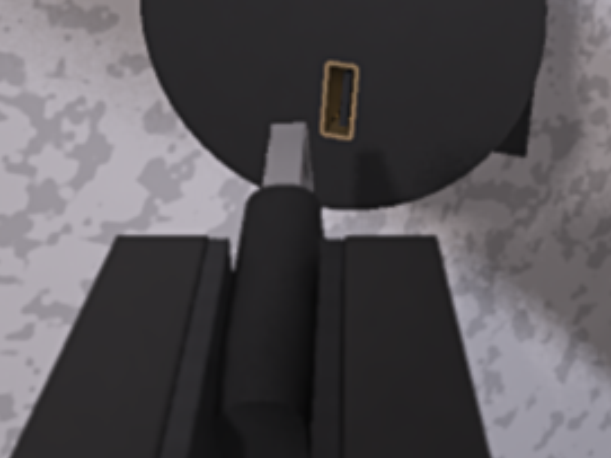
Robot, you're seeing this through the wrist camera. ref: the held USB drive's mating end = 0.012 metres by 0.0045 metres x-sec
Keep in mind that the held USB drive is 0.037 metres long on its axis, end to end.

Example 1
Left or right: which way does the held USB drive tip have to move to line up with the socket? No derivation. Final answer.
left
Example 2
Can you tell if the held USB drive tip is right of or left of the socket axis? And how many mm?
right, 1.9 mm
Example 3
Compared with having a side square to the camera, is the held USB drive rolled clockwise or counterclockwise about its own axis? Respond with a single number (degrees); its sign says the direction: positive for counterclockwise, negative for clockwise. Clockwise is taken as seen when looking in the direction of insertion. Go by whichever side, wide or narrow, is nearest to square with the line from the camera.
10
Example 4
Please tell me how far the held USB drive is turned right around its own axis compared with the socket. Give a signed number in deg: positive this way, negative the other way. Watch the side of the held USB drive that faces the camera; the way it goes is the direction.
-7
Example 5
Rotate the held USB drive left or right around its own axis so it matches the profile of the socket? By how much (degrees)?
right, 7°
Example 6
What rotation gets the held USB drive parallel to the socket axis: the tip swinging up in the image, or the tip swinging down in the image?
down
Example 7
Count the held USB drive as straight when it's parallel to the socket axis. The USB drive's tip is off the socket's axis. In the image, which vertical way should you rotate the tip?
Down
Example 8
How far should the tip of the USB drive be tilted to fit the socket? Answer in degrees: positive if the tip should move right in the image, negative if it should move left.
+13°
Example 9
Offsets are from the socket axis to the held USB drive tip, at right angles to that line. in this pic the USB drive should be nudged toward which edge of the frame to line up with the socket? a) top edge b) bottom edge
b
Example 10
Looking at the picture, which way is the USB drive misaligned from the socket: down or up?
Up
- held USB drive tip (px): [293, 159]
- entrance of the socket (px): [339, 100]
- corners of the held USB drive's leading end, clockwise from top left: [271, 123], [306, 121], [314, 194], [281, 196]
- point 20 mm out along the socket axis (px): [305, 144]
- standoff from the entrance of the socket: 31.6 mm
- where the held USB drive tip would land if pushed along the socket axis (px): [349, 86]
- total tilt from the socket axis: 21°
